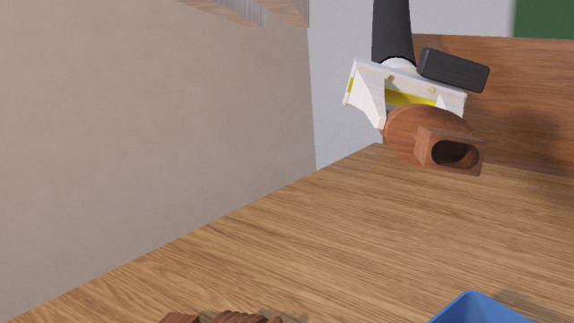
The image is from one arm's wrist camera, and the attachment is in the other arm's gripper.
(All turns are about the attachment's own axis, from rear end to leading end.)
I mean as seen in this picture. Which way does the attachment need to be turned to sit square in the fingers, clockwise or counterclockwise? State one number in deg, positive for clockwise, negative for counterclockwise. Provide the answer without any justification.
5
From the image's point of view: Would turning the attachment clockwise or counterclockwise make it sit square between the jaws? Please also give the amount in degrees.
clockwise, 5°
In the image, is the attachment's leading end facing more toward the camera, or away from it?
toward
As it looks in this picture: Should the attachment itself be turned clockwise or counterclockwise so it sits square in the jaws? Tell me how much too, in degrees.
clockwise, 5°
